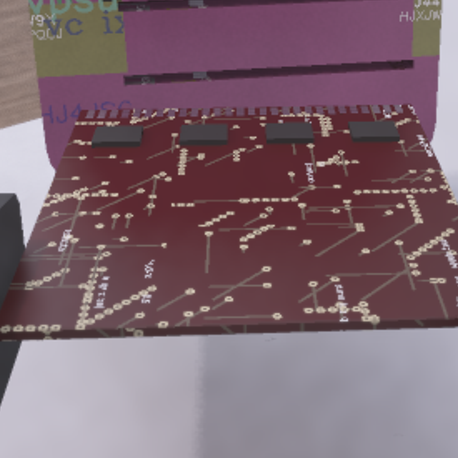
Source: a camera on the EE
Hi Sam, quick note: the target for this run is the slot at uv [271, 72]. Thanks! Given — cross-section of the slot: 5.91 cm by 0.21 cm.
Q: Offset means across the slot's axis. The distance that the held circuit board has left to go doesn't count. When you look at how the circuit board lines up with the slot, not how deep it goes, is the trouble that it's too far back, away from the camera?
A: No
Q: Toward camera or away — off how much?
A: 3.3 mm toward the camera.
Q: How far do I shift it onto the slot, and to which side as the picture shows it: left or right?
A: 6.4 mm to the right
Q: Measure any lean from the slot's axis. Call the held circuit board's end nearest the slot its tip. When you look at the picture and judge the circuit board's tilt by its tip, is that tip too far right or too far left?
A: The tip is too far right.
